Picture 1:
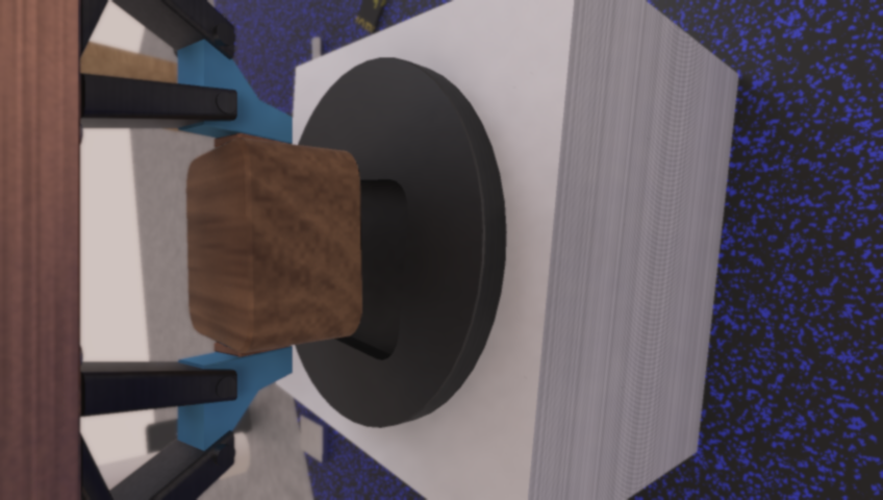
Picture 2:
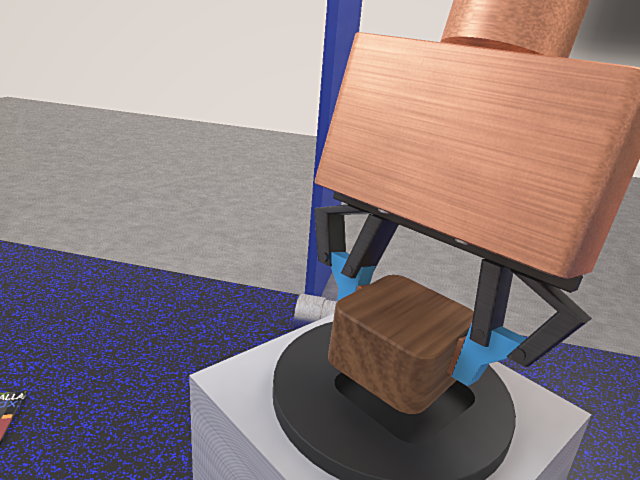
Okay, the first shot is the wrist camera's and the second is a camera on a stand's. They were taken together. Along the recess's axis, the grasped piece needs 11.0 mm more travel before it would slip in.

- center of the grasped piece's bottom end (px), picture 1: x=317, y=243
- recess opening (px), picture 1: x=353, y=263
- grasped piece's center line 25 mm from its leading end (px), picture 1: x=224, y=245
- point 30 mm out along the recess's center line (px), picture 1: x=250, y=263
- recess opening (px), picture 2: x=404, y=388
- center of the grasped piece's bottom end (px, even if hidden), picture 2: x=396, y=363
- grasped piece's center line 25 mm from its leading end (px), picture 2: x=407, y=315
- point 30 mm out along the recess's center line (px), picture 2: x=415, y=331
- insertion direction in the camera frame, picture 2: [-0.08, 0.91, 0.40]
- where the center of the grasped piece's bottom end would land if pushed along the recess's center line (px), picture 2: x=392, y=383
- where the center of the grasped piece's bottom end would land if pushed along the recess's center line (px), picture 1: x=351, y=244
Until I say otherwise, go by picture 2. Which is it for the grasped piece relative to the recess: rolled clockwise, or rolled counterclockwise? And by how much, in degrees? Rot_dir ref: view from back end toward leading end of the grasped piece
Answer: counterclockwise, 6 degrees
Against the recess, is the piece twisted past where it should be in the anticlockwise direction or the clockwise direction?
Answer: anticlockwise
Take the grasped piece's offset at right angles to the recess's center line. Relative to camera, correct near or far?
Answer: Near
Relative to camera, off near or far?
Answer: Far
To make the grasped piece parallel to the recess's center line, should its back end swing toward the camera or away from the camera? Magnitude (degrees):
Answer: away, 1 degree
